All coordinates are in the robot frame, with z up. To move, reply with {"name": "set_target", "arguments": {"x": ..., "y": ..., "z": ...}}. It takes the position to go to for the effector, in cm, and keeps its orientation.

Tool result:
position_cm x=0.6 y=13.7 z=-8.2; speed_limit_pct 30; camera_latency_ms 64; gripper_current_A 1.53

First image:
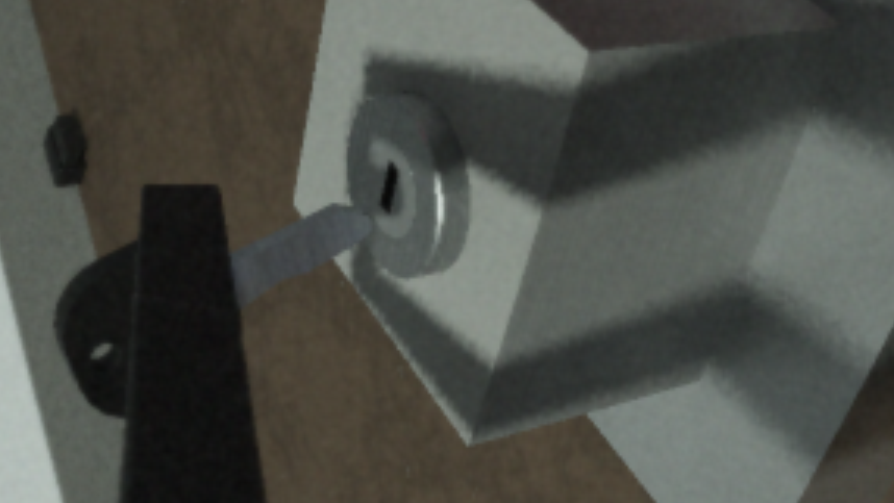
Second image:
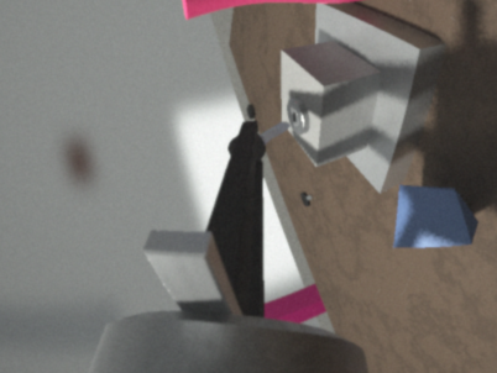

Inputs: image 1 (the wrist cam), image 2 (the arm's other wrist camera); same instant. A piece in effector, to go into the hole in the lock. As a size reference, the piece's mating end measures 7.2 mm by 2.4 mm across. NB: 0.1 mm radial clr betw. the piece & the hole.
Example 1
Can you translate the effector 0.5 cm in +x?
{"name": "set_target", "arguments": {"x": 1.1, "y": 13.7, "z": -8.2}}
